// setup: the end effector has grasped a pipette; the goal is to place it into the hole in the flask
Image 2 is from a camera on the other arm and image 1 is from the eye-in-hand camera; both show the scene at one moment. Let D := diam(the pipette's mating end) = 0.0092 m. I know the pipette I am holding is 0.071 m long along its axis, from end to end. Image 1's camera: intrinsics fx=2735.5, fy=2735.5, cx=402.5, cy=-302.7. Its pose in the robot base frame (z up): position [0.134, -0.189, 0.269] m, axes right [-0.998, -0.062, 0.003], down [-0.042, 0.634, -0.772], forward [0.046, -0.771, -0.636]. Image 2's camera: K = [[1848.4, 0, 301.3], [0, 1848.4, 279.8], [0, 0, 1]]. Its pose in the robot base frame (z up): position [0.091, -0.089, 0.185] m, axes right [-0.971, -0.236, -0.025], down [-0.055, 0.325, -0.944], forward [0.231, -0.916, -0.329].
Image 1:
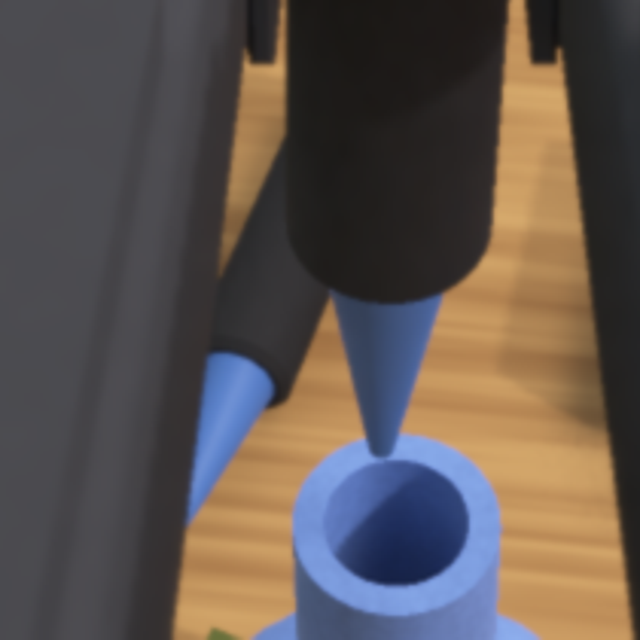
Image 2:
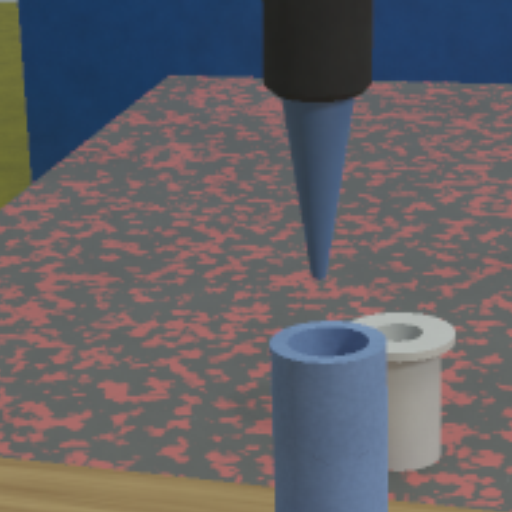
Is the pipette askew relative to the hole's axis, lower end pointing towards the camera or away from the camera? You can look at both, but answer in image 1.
Away

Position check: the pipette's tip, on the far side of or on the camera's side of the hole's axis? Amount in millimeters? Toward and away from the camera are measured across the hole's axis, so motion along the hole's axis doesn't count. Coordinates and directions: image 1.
Far side, 0.3 mm

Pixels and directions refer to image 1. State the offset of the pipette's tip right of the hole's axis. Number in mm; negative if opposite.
-1.1

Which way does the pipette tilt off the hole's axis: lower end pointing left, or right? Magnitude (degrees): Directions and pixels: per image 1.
Left, 1 deg

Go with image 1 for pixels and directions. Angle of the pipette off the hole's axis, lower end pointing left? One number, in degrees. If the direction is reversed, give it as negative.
1
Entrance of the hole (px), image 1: (396, 522)
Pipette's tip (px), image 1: (381, 447)
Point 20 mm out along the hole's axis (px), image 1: (397, 347)
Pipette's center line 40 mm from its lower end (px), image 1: (394, 61)
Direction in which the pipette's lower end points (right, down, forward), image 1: [-0.03, 0.75, 0.66]
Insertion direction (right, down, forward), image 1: [0.00, 0.77, 0.64]
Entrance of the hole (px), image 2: (328, 341)
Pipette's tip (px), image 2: (318, 277)
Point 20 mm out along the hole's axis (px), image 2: (324, 189)
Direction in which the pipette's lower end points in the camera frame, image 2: [0.01, 0.93, 0.36]
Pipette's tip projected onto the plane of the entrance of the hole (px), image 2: (320, 340)
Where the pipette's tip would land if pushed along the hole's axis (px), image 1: (381, 518)
